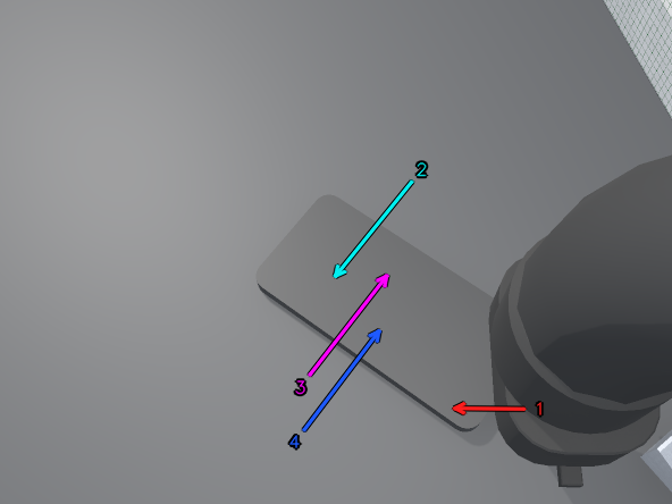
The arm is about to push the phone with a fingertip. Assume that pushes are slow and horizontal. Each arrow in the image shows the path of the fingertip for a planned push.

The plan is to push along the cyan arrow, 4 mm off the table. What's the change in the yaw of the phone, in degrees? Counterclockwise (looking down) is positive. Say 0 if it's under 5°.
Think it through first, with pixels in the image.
The push goes from [411, 181] to [335, 275].
In the image, it goes mostly down.
The center of mass is at [393, 306].
The push's line passes left of the center of mass.
Pushing down, left of the center of mass, turns it counterclockwise.
Answer: 29
